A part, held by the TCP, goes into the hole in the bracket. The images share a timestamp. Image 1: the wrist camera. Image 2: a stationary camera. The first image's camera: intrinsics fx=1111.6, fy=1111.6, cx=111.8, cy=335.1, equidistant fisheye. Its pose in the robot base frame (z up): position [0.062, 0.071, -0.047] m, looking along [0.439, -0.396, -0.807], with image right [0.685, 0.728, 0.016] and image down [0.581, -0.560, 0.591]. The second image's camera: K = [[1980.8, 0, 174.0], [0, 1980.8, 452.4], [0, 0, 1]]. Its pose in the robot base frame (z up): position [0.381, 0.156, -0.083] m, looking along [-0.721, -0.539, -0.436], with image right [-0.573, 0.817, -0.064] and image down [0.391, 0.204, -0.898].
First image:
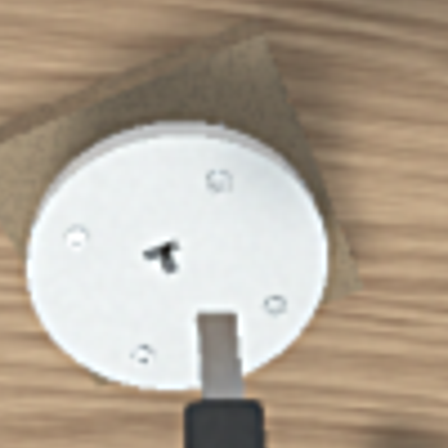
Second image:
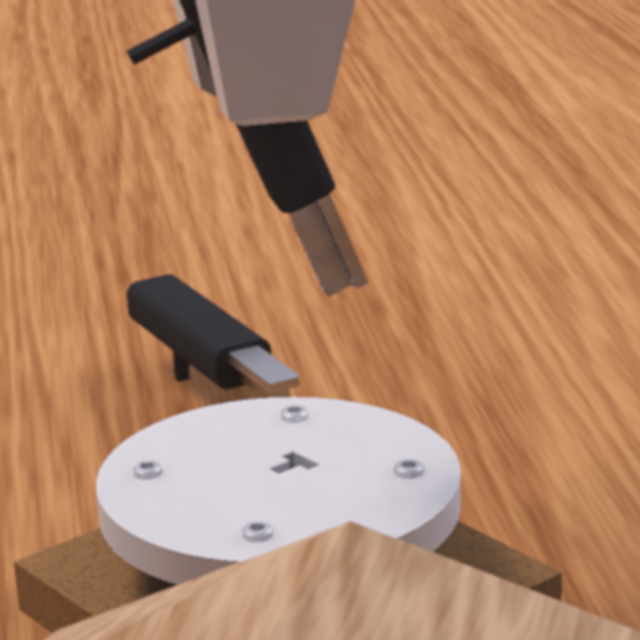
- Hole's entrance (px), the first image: (166, 259)
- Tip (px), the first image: (214, 320)
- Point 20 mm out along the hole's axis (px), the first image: (173, 323)
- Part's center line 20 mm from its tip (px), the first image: (224, 433)
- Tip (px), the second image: (344, 285)
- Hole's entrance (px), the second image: (290, 463)
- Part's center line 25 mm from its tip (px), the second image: (278, 139)
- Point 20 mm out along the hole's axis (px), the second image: (285, 345)
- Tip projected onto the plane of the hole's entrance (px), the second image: (349, 471)
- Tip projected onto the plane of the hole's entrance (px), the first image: (198, 222)
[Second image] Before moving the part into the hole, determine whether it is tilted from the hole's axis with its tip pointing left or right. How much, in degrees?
Right, 20°
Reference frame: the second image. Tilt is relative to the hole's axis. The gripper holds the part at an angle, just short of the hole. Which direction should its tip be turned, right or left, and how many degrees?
Left, 20 degrees
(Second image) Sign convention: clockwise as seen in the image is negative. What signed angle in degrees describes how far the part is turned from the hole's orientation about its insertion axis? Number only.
-25
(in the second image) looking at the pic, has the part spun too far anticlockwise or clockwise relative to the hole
clockwise
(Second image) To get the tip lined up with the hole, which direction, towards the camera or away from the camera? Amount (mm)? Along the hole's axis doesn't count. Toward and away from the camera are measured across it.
Away, 3.5 mm
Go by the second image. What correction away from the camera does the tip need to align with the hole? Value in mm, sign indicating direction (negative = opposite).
+3.5
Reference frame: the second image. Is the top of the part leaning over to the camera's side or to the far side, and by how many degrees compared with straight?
To the camera's side, 6 degrees.
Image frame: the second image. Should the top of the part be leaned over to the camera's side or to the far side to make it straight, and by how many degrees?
To the far side, 6 degrees.
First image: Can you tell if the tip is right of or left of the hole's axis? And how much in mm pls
Right, 6.7 mm
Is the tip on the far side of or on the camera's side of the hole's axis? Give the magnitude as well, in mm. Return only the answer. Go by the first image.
Camera's side, 7.0 mm
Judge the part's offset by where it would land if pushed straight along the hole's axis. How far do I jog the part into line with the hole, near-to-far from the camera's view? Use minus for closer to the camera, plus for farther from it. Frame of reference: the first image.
+7.0 mm
